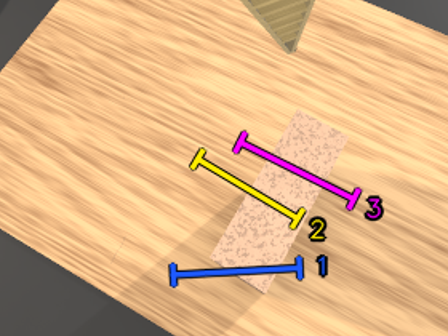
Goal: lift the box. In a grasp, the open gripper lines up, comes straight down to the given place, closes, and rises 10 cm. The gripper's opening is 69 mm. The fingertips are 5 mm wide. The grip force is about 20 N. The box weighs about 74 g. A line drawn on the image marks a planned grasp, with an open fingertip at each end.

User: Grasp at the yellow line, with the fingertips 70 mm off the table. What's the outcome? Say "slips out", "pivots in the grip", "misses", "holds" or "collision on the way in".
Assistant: collision on the way in
